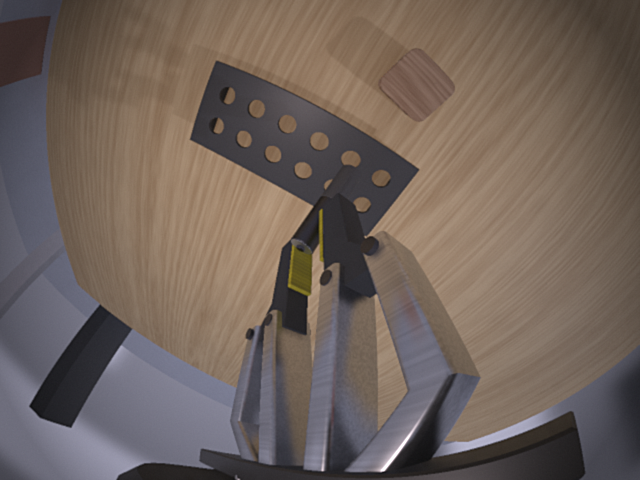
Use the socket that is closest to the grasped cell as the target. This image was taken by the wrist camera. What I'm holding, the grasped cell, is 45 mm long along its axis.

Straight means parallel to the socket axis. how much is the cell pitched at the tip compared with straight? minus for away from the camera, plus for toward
+30°
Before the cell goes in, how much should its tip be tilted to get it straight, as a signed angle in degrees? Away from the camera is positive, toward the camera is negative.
+30°
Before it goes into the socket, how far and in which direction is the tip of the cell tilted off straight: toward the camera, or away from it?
30° toward the camera
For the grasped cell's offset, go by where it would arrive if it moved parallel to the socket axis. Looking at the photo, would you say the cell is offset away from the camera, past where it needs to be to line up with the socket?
No
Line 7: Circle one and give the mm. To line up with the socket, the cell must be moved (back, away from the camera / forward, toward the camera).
Back, away from the camera, 2.7 mm
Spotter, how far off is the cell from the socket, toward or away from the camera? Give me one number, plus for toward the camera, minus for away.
+2.7 mm
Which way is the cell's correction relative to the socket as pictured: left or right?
Left
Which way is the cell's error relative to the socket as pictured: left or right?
Right
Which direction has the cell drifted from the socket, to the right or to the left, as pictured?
It has drifted to the right.
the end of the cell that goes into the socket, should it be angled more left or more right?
left
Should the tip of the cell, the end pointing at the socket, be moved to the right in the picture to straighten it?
No
